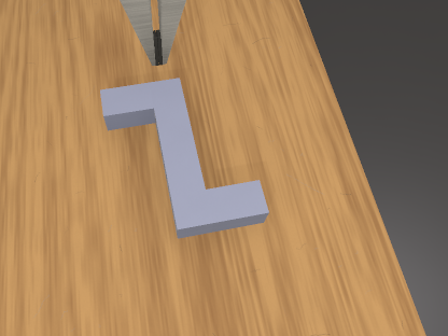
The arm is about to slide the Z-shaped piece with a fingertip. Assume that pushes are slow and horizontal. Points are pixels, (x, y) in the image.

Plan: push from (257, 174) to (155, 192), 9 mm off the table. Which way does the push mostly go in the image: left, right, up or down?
left

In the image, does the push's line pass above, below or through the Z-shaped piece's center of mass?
Below it

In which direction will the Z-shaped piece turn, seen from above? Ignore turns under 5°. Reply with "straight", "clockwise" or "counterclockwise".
clockwise
